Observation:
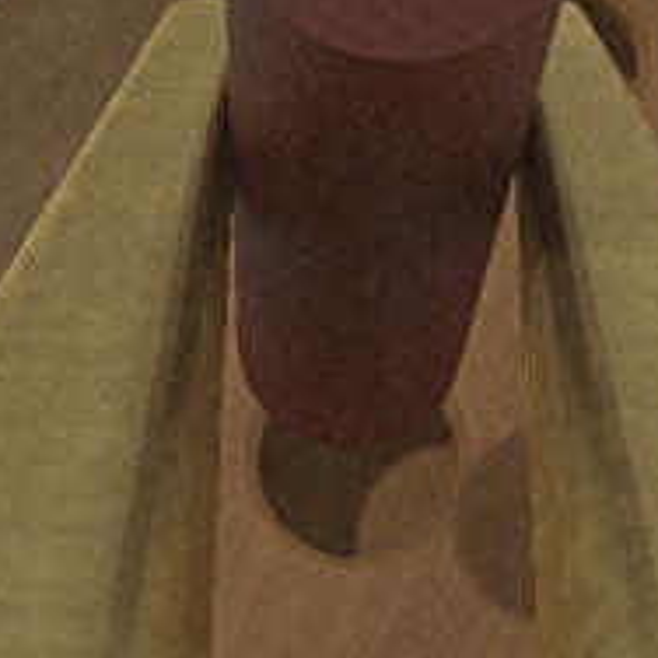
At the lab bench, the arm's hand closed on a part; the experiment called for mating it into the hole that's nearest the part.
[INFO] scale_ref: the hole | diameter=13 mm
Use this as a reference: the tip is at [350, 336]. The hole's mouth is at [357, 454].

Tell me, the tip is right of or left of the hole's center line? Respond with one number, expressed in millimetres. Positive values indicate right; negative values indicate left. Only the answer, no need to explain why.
0
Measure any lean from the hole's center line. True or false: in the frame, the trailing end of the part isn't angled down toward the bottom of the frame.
False
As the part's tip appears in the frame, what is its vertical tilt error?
Tip tilted up
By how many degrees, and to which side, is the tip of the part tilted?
2° to the left
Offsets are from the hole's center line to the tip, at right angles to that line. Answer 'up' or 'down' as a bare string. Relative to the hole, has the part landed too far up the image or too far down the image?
down
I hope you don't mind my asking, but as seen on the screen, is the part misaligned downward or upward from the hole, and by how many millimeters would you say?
Downward, 1 mm
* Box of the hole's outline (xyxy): [256, 356, 458, 556]
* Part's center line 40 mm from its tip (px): [378, 104]
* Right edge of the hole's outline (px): [458, 454]
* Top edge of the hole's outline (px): [357, 356]
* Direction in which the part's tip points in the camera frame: [-0.04, 0.38, 0.92]
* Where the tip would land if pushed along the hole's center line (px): [354, 470]
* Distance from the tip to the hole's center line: 1 mm
